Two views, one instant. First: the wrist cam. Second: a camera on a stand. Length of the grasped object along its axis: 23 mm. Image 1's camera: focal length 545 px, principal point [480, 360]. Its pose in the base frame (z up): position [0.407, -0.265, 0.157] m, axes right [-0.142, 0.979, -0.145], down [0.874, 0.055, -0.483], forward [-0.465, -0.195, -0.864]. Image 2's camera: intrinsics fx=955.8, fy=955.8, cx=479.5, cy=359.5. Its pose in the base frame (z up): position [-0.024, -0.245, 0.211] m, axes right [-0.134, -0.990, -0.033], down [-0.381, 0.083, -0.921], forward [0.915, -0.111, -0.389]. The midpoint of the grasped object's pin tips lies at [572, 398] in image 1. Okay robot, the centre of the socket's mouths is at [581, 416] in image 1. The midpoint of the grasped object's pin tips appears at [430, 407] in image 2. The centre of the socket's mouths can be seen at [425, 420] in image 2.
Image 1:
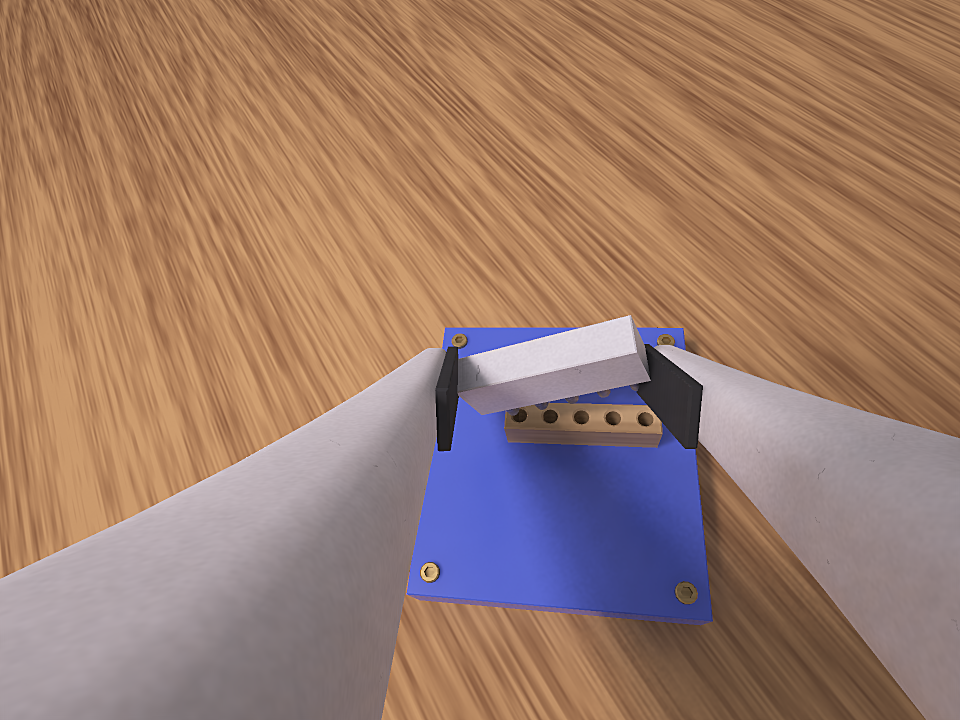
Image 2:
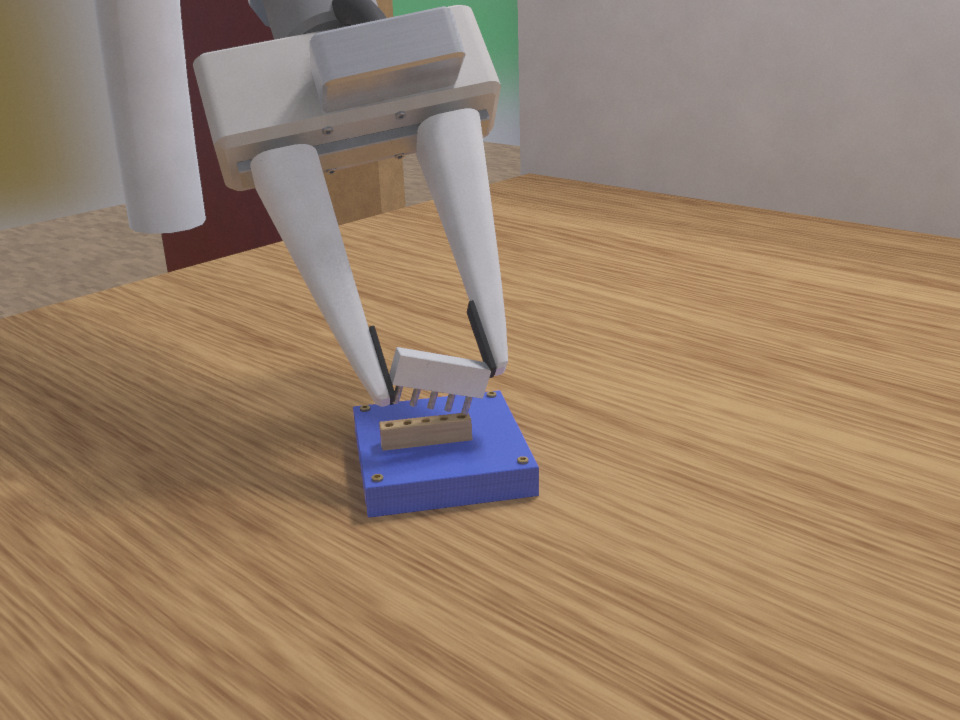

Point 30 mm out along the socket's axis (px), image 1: [583, 360]
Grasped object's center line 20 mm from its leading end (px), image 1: [544, 362]
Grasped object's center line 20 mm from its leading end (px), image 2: [442, 365]
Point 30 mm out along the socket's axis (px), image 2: [421, 357]
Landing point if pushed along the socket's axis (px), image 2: [431, 421]
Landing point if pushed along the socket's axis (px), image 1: [572, 409]
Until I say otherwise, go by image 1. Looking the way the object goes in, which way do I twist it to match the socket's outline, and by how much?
Clockwise, 5.5°
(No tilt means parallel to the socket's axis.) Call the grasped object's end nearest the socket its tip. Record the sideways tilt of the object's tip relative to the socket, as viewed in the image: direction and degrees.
Right, 18.2°
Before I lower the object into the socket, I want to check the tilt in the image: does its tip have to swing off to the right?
No
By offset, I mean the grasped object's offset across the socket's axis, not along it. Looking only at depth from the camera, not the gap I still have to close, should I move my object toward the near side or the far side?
Toward the near side.
